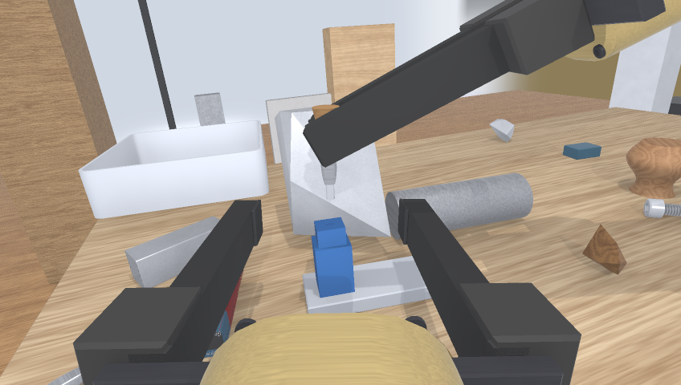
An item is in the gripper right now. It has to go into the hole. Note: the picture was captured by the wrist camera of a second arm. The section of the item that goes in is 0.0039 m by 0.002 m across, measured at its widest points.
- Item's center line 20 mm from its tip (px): (328, 159)
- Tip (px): (330, 198)
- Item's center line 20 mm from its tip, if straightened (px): (327, 158)
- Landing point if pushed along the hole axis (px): (332, 218)
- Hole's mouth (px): (329, 224)
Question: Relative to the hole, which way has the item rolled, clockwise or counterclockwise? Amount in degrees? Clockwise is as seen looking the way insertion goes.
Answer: Hard to tell from this view: probably between 49° clockwise and 8° counterclockwise. A closer look or another angle would help.
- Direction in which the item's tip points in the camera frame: [0.04, 0.92, 0.39]
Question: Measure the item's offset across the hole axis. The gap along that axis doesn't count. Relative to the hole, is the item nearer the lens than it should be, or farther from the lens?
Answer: Farther
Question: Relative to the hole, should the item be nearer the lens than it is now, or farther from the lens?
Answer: Nearer
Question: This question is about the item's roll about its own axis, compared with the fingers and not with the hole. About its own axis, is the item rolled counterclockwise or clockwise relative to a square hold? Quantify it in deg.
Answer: Hard to tell from this view: probably between 20° clockwise and 37° counterclockwise. I'd look again from closer, or from another side.
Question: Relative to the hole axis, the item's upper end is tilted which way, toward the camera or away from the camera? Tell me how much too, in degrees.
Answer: 1° toward
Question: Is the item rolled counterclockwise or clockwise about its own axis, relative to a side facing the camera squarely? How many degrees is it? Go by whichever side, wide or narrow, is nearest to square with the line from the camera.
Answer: Hard to tell from this view: probably between 36° clockwise and 21° counterclockwise. A closer look or another angle would help.
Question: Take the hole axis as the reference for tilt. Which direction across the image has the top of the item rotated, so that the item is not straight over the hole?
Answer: Right
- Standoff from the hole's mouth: 0.0106 m
